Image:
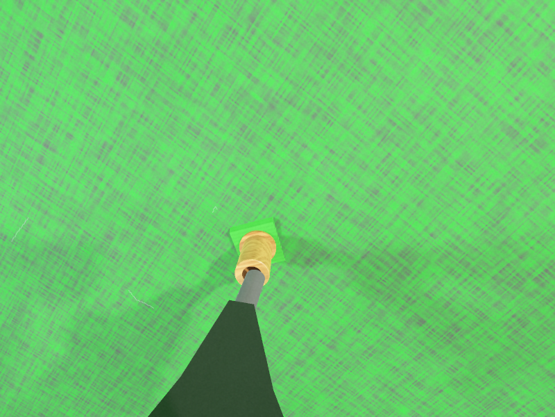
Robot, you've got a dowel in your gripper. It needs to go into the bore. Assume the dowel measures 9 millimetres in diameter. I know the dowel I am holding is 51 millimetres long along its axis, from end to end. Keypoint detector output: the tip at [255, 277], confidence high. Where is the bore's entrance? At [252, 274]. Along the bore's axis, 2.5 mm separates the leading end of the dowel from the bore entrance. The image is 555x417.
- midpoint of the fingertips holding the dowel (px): [237, 322]
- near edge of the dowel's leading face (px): [256, 269]
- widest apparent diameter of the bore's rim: 20 px
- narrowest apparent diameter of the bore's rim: 17 px
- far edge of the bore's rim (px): [250, 282]
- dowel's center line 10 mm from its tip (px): [249, 292]
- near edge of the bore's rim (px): [253, 266]
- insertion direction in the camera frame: [0.04, -0.37, 0.93]
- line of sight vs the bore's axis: 36°
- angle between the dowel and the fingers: 9°
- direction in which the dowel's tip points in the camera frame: [0.17, -0.43, 0.89]
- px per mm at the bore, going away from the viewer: 1.8
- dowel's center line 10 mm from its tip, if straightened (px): [252, 291]
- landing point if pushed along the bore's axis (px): [256, 274]
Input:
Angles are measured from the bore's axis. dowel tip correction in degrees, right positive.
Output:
-7
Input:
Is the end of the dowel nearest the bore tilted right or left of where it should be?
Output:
right
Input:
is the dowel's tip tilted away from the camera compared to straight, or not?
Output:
no
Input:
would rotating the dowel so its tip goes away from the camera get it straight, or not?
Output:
yes
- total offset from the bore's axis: 2.0 mm
